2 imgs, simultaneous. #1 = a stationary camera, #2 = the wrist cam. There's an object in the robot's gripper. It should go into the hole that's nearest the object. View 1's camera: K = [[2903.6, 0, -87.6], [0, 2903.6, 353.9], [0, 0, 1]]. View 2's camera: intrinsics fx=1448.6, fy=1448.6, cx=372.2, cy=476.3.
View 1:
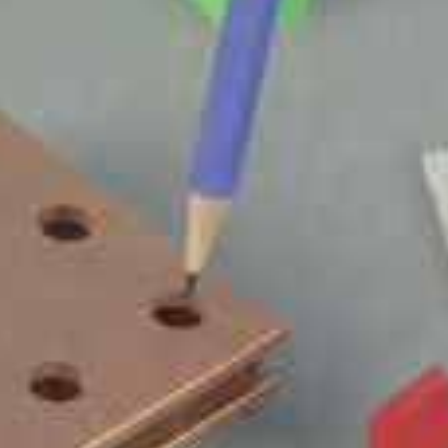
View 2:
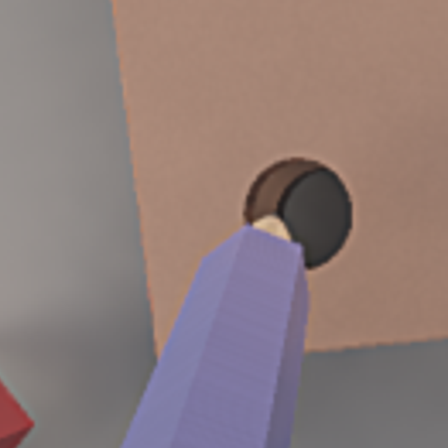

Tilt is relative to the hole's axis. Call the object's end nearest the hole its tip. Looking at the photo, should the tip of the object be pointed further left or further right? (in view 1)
It should be pointed further right.
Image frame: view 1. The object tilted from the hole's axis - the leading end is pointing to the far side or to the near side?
near side
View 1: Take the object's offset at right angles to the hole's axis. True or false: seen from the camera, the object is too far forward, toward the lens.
True
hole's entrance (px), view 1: (178, 309)
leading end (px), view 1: (187, 295)
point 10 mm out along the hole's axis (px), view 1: (183, 275)
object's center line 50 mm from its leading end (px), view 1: (235, 83)
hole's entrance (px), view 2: (297, 214)
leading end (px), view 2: (273, 218)
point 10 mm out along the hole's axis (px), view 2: (277, 211)
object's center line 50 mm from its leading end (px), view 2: (233, 363)
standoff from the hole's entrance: 5.0 mm
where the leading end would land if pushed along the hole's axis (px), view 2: (284, 219)
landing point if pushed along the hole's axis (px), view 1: (185, 312)
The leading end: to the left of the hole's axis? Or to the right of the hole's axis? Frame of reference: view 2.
left
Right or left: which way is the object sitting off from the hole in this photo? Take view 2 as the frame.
left
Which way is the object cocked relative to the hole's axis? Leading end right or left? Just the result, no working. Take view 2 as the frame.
left
